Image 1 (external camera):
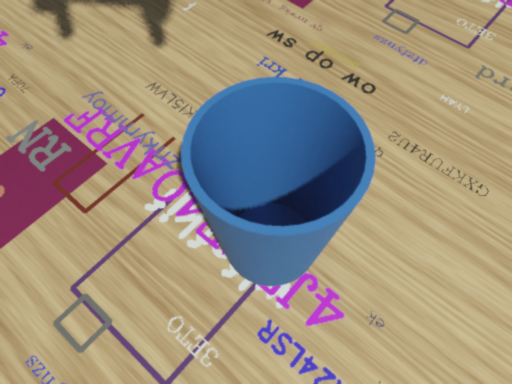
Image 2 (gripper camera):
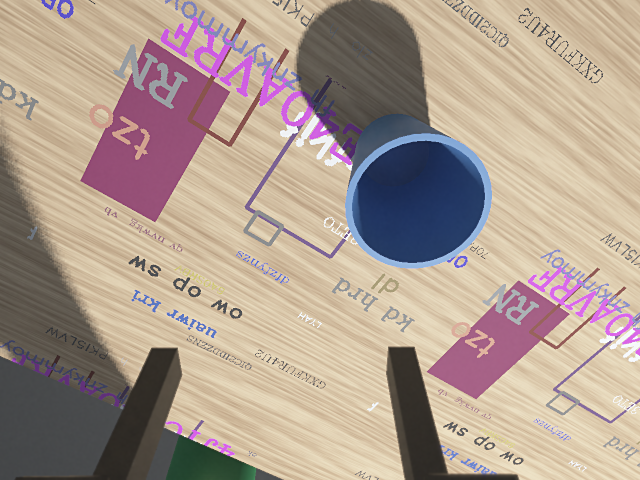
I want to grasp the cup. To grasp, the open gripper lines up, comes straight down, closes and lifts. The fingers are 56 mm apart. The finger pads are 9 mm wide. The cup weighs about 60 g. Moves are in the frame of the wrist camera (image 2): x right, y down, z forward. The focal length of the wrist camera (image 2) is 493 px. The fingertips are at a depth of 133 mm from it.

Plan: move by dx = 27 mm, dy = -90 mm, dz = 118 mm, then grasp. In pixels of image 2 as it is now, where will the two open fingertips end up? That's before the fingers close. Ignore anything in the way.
(299, 128) and (409, 128)

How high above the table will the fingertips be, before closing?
69 mm

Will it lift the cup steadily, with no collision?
No

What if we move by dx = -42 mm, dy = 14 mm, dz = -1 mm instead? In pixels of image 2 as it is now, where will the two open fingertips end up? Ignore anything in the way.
(21, 414) and (229, 413)

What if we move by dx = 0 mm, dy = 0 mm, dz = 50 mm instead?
(218, 328) and (368, 327)
